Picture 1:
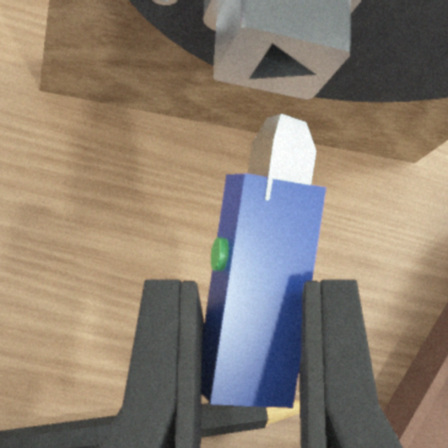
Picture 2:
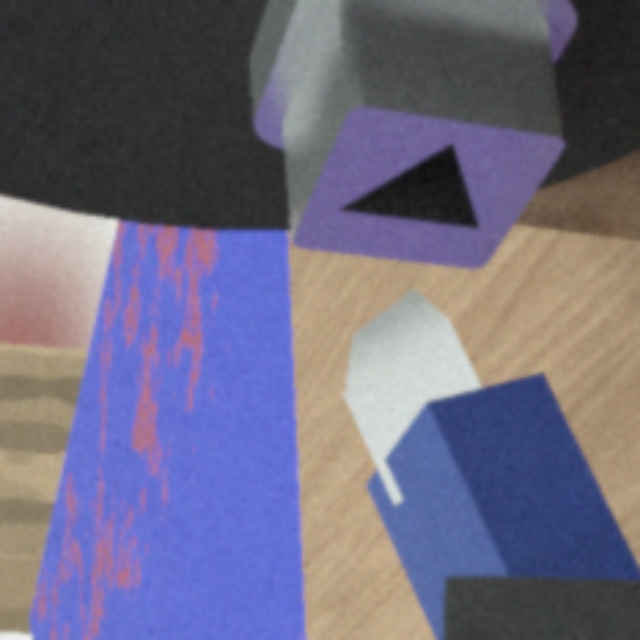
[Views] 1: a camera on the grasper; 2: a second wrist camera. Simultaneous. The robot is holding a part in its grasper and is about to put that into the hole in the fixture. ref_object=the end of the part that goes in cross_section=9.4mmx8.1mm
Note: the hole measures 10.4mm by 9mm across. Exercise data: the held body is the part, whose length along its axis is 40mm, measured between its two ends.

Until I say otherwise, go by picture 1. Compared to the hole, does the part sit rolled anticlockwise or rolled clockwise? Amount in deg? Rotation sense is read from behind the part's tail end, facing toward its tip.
2° clockwise
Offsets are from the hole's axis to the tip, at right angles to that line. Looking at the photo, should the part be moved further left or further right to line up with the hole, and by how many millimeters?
Further left, 1.0 mm
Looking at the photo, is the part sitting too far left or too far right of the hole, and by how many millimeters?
Too far right, 1.0 mm
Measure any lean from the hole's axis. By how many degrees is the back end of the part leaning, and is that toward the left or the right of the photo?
7°, toward the left.
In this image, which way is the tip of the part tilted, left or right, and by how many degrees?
Right, 7 degrees
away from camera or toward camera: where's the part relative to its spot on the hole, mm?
toward camera, 2.6 mm
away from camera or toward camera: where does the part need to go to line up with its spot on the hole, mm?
away from camera, 2.6 mm
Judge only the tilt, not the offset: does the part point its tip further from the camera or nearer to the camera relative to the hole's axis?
Nearer
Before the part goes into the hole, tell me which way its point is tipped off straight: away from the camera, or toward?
Toward
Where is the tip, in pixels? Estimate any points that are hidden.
(284, 118)
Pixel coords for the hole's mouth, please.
(279, 66)
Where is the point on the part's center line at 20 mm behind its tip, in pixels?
(263, 260)
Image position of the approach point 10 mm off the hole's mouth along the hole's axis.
(276, 129)
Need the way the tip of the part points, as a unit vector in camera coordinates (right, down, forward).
[0.15, -0.98, -0.11]
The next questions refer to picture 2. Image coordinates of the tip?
(397, 314)
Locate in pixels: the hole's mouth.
(423, 195)
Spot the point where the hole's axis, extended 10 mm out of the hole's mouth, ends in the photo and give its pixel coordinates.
(437, 325)
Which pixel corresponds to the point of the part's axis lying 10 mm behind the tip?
(460, 447)
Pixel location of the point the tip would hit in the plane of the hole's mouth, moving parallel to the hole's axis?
(384, 189)
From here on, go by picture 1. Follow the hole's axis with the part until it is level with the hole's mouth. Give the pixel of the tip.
(286, 56)
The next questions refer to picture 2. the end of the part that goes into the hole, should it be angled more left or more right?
right
